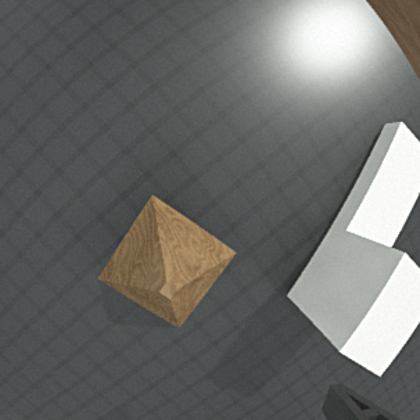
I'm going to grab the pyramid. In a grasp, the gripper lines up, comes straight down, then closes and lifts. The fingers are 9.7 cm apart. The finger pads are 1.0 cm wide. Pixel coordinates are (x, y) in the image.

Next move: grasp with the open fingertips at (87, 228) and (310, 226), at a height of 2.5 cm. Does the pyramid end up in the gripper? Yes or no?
No
